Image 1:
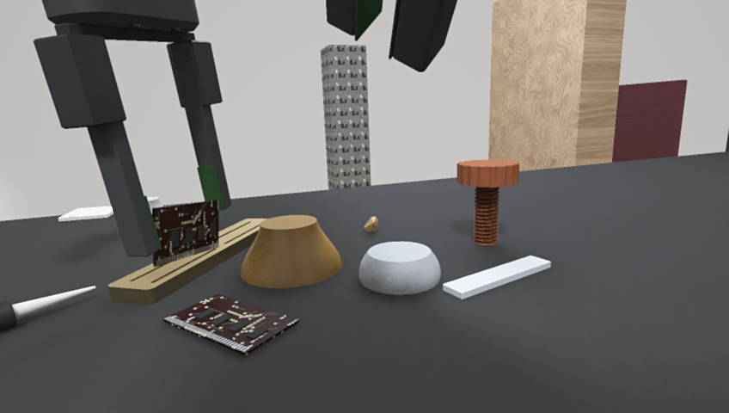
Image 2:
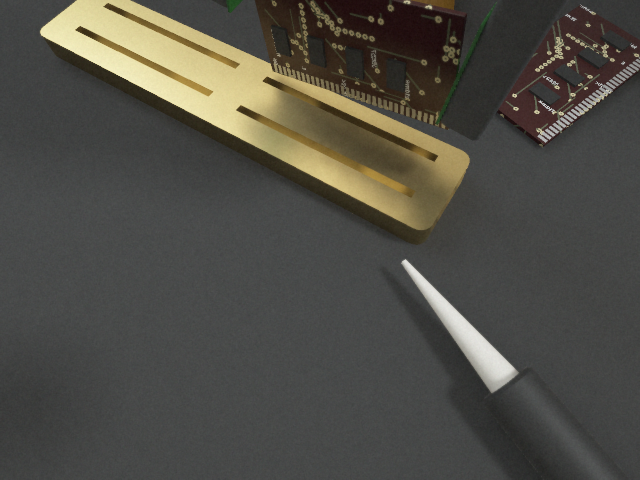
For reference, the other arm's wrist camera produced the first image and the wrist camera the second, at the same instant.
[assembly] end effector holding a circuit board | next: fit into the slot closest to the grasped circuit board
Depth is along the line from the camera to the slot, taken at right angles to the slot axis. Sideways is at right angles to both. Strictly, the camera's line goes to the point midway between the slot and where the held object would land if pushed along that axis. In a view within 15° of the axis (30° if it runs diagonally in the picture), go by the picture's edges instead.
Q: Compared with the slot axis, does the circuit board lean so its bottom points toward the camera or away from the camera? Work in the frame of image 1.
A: Toward

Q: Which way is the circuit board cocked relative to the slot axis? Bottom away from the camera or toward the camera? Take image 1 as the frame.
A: Toward

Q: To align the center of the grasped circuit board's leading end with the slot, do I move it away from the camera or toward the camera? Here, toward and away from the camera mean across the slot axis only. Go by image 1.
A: Away

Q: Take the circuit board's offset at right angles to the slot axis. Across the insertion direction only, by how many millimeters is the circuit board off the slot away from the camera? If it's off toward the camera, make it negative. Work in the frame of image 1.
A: -3 mm
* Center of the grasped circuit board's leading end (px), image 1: x=189, y=256
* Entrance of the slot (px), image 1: x=187, y=263
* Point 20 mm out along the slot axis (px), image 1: x=183, y=236
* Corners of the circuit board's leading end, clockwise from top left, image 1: x=154, y=266, x=216, y=247, x=218, y=247, x=156, y=266
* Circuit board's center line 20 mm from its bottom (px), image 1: x=189, y=227
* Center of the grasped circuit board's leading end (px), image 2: x=354, y=97
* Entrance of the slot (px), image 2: x=345, y=116
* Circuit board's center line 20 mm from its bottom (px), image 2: x=349, y=44
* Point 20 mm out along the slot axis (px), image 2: x=346, y=71
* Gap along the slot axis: 6 mm
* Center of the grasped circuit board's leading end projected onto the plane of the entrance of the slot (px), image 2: x=353, y=110
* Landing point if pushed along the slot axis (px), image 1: x=190, y=264
